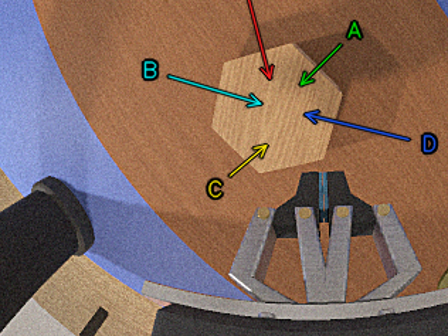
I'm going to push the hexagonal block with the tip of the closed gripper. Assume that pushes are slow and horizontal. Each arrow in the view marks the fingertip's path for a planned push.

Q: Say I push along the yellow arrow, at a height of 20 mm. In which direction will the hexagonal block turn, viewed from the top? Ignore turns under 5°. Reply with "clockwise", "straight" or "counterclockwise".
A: counterclockwise
